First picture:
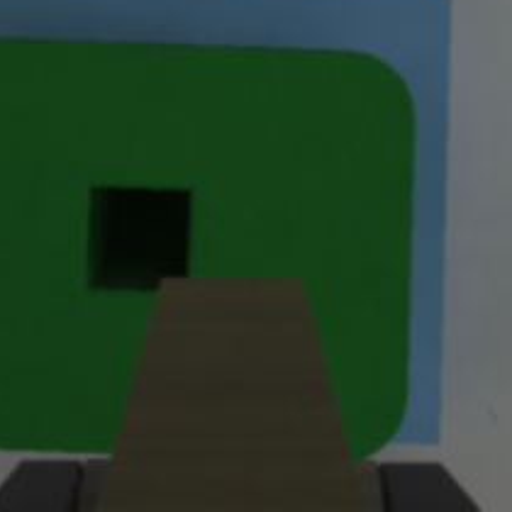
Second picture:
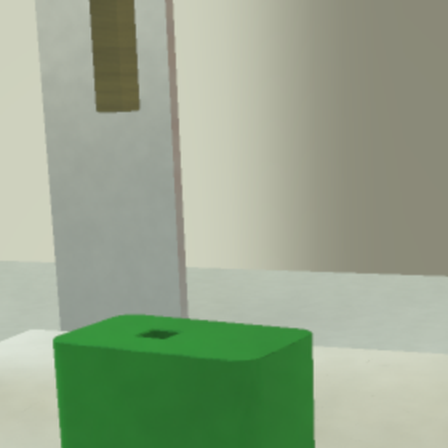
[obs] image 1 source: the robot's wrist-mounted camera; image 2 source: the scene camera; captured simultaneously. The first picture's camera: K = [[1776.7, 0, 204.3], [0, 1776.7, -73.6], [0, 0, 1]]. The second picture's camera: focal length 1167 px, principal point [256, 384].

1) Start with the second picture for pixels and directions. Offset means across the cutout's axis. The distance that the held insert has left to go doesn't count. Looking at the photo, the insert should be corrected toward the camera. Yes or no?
Yes

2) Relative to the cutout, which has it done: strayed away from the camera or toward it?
away

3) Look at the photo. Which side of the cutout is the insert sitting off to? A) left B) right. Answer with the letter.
A
